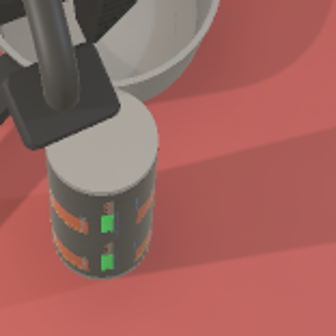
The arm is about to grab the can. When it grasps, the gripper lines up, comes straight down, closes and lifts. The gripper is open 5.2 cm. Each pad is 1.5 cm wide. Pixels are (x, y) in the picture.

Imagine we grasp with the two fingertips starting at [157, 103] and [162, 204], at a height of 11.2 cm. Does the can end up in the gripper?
No
